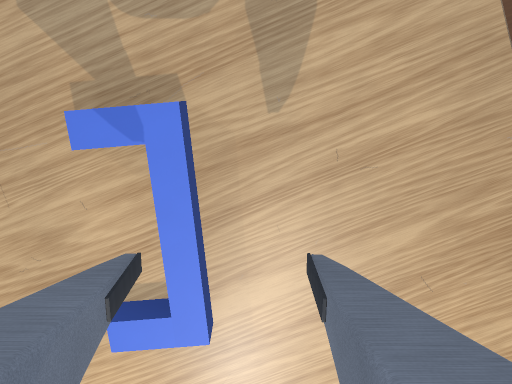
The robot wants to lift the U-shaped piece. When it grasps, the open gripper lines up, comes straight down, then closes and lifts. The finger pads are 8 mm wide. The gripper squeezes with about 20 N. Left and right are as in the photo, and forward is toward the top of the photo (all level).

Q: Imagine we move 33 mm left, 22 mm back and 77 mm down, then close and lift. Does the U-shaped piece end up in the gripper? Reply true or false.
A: true

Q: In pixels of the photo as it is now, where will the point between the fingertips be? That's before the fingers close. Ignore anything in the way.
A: (178, 241)
